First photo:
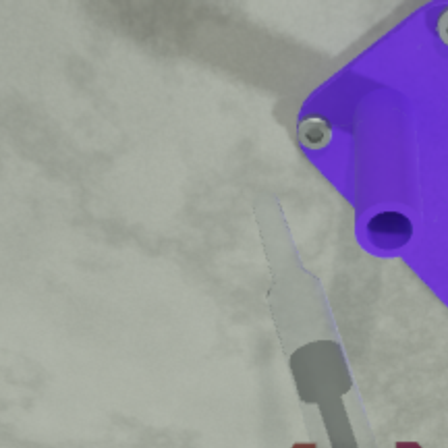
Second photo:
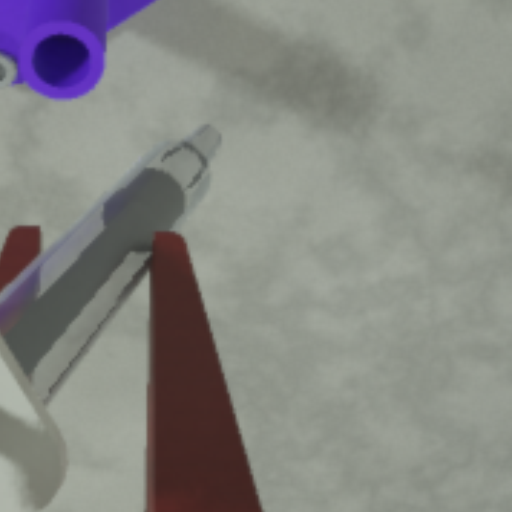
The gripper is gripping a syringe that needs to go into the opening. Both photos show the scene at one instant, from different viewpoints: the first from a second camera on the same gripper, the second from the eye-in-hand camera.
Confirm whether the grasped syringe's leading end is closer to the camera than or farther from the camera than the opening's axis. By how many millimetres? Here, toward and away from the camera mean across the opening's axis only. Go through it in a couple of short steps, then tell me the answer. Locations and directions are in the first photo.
The first photo: tip at [264, 201], opening at [389, 230]
The second photo: tip at [206, 140], opening at [61, 61]
Let g be the gap along the axis, d the offset away from the first photo's camera, and s the offset to the right in the first photo
s ≈ -20.9 mm
In the first photo it looks -5.7 mm out along the axis: 0.62 g + 0.78 d + 0.08 s = -5.7
In the second photo it looks 8.2 mm out along the axis: 0.43 g - 0.9 d + 0.04 s = 8.2
Solving: g = 3.8 mm, d = -8.2 mm
=> Closer, 8.2 mm

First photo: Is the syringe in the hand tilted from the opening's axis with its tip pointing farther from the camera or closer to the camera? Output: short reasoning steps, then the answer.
If it were straight, the syringe would be seen about 37° from end-on
It's seen about 51° from end-on
Its tail end leans 51 - 37 = 14° farther from the camera, so its tip points closer to the camera
=> Closer

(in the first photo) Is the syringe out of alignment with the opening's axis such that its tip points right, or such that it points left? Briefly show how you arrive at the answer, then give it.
Tip at [264, 201]
30 mm back along its center line: [315, 357]
If it were straight, that would be at [253, 335]
The difference has a component of 60.5 px right
At about 6.84 px/mm, that's 60.5 / 6.84 = 8.8 mm
Its tail end leans asin(8.8 / 30) = 17° that way, so its tip points left
=> Left

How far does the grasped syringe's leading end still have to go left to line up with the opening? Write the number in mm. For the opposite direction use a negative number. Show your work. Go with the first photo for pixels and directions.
Tip at [264, 201], opening at [389, 230]
Gap along the axis ≈ 3.8 mm
Pushed straight in, it lands at [266, 186]
Its miss has a component of 123.9 px left
Scale that way ≈ 5.92 px/mm
Offset = 123.9 / 5.92 = 20.9 mm
=> -20.9
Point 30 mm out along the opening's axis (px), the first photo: [394, 358]
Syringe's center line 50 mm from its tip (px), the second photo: [99, 261]
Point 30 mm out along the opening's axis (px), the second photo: [47, 174]
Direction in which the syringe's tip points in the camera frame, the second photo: [0.26, -0.24, 0.94]
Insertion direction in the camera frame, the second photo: [-0.02, -0.48, 0.87]
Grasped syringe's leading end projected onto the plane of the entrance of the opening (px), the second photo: [205, 126]

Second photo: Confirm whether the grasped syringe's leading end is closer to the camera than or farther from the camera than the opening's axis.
Farther

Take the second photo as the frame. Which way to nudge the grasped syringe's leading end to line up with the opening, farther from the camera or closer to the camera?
Closer

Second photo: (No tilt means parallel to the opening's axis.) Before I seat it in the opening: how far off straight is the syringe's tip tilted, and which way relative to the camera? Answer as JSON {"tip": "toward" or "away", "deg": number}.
{"tip": "away", "deg": 15}

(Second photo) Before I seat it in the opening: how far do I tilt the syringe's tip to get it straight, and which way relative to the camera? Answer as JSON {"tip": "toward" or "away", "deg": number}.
{"tip": "toward", "deg": 15}
